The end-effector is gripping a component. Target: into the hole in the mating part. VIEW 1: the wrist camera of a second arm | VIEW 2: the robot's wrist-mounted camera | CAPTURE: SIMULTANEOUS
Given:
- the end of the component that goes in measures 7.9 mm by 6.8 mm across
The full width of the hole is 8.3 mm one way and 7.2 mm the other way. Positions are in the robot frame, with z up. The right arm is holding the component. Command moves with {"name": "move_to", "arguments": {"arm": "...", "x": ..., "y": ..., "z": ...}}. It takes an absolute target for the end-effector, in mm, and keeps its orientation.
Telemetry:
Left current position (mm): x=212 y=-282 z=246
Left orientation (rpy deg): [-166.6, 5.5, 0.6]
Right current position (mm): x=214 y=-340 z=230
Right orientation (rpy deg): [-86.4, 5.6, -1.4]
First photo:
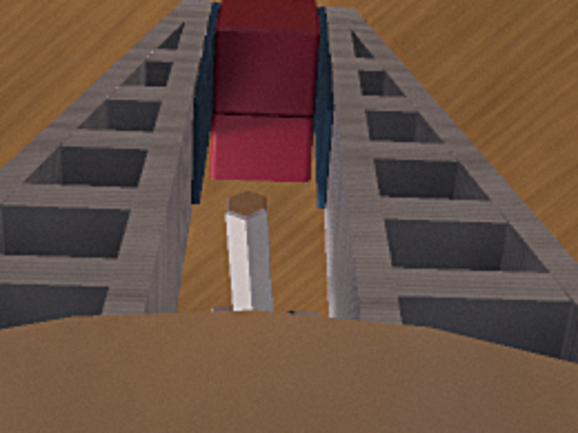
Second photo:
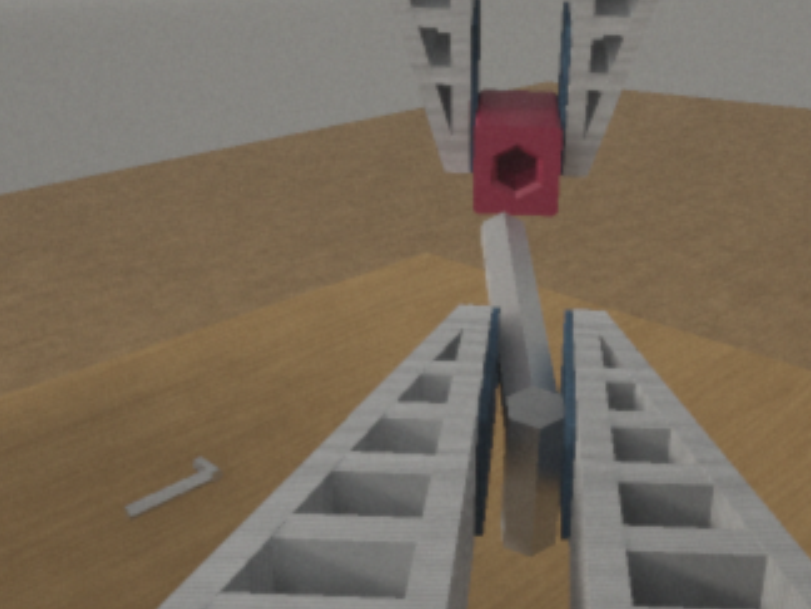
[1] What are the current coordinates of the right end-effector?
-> x=214 y=-340 z=230

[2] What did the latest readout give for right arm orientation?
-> [-86.4, 5.6, -1.4]

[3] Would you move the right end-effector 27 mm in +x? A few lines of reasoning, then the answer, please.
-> Now at x=214 y=-340 z=230
Move by x=27 y=0 z=0
x: 214 + 27 = 241
y: -340 + 0 = -340
z: 230 + 0 = 230
Answer: {"name": "move_to", "arguments": {"arm": "right", "x": 241, "y": -340, "z": 230}}
